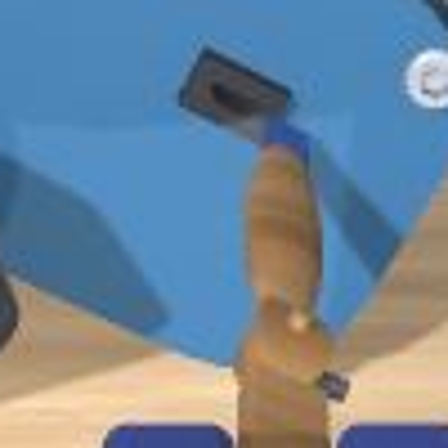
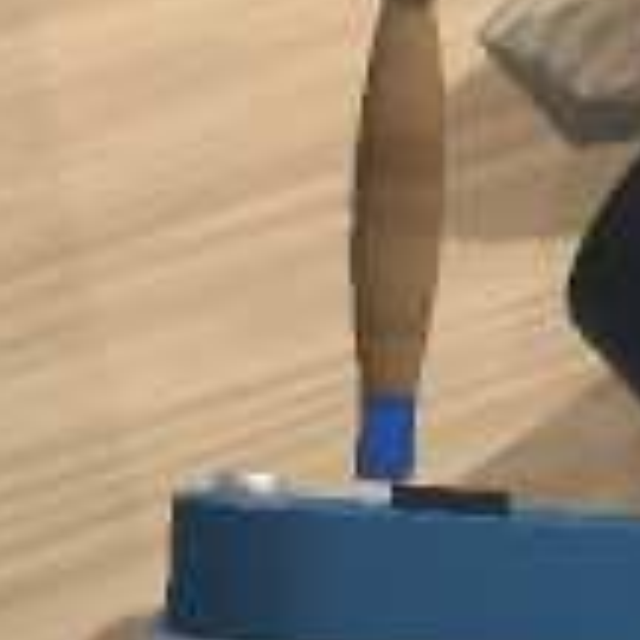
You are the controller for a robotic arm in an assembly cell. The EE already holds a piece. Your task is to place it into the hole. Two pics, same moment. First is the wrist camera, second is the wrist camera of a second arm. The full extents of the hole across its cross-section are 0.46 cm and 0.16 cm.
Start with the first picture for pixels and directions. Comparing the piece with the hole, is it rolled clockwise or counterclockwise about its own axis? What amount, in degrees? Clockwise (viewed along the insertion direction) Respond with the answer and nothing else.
3° counterclockwise

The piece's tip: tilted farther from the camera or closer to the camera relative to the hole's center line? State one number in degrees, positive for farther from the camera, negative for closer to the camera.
0

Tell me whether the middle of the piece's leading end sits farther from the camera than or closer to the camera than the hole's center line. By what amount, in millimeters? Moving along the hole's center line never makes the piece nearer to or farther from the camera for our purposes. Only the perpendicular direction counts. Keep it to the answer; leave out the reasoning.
2.2 mm farther

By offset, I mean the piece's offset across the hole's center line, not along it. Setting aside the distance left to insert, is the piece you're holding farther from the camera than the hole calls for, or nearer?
Farther

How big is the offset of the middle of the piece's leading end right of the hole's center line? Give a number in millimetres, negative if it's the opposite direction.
4.3

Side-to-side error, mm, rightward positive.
4.3 mm
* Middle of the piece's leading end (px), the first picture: (283, 128)
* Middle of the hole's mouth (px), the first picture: (233, 101)
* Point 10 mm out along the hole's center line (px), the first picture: (231, 150)
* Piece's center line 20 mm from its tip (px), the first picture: (283, 231)
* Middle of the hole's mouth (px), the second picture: (450, 488)
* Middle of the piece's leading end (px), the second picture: (383, 482)
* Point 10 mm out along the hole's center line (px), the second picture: (457, 348)
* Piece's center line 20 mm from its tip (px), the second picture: (397, 202)
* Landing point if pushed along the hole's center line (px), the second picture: (382, 484)
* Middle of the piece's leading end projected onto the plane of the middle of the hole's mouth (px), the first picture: (283, 128)

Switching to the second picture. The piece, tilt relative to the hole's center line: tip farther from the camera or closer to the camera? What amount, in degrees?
0°
